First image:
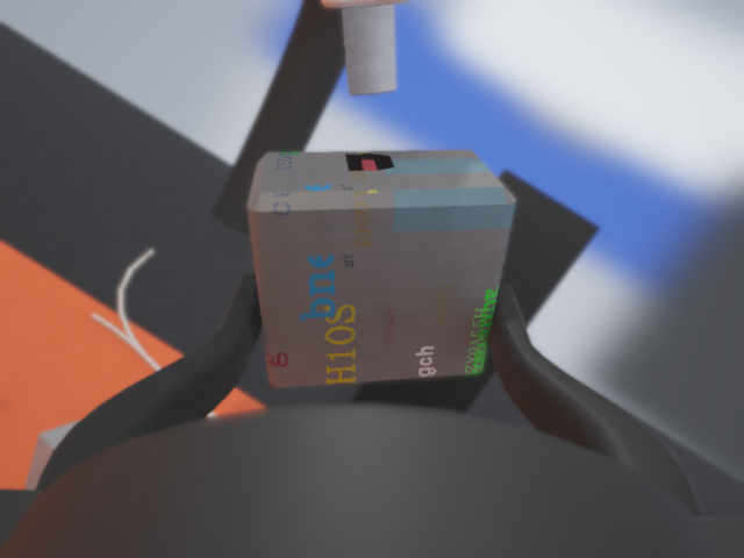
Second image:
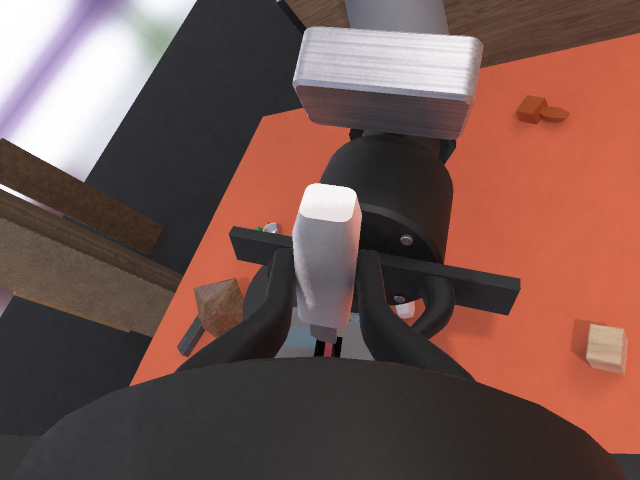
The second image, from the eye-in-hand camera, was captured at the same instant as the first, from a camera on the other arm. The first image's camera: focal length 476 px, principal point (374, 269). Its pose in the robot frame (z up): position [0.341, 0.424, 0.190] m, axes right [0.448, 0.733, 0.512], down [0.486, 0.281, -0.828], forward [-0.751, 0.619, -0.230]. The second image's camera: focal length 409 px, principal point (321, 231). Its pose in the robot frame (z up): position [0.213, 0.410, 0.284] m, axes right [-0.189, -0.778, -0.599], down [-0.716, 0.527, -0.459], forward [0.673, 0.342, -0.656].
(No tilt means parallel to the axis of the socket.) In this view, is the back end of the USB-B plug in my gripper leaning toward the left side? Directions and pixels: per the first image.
Yes
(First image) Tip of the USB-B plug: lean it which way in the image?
Left
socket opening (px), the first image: (369, 161)
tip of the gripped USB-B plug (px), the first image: (371, 88)
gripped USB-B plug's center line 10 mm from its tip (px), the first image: (367, 18)
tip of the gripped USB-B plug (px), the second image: (325, 328)
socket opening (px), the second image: (328, 348)
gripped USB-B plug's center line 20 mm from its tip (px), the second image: (326, 288)
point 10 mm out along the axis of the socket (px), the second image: (325, 332)
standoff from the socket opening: 12.0 mm
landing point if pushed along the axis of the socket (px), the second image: (327, 348)
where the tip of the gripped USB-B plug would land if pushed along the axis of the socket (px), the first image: (369, 161)
